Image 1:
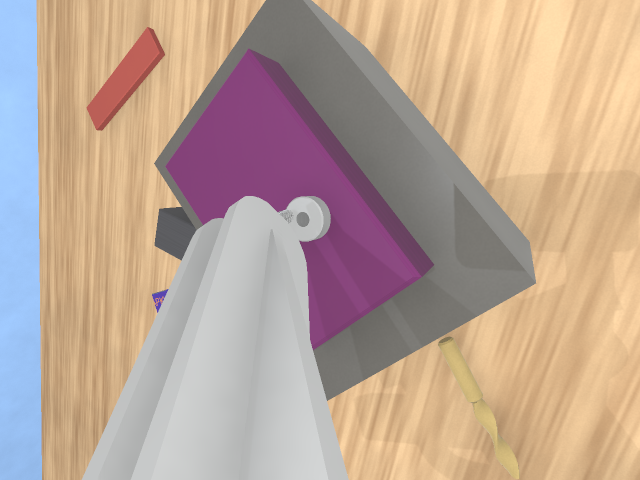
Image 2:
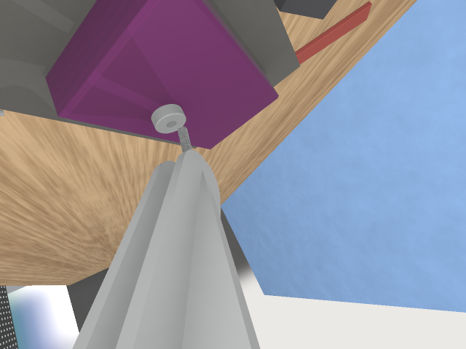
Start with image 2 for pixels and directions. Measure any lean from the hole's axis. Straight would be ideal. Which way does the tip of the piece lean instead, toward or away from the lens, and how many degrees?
Away from the lens, 5°
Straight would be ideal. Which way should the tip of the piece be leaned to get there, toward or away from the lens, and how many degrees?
Toward the lens, 5°
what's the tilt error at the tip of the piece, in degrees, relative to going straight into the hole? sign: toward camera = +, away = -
-5°
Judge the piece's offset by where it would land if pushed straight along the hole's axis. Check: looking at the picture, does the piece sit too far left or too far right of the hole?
Too far right
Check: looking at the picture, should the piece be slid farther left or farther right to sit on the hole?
Farther left
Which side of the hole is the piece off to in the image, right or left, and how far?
Right, 3 mm
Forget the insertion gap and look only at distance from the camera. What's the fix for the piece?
Move it toward the camera.
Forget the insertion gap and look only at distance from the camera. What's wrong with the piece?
Too far from the camera.
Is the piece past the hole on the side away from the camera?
Yes
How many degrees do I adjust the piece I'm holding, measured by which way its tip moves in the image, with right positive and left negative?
-10°
